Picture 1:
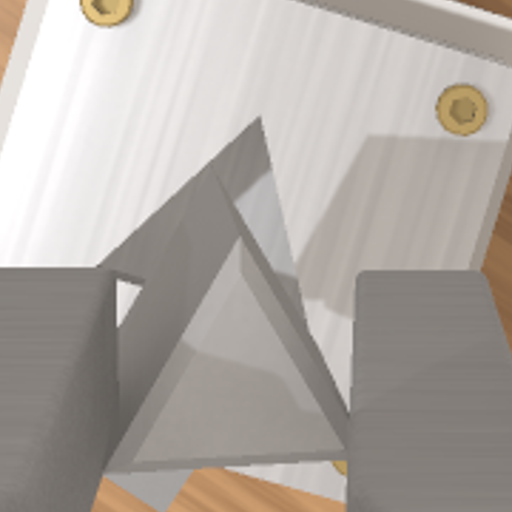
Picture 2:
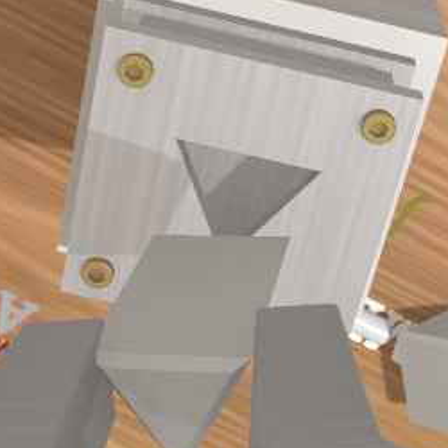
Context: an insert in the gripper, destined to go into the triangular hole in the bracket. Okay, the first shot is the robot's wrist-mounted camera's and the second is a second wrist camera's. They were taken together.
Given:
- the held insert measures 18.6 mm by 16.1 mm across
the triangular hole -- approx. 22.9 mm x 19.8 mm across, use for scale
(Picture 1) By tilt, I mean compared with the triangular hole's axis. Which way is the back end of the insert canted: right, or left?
It's canted right.
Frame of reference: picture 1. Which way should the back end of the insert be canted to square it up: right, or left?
It should be canted left.
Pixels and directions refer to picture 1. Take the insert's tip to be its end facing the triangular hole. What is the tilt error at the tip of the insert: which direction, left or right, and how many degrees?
Left, 7°
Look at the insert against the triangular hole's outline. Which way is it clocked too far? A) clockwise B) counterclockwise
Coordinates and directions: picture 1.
B
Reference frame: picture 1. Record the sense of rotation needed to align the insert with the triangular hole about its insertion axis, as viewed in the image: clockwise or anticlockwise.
clockwise
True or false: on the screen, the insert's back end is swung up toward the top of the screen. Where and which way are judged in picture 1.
False
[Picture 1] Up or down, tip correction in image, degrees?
Down 2°
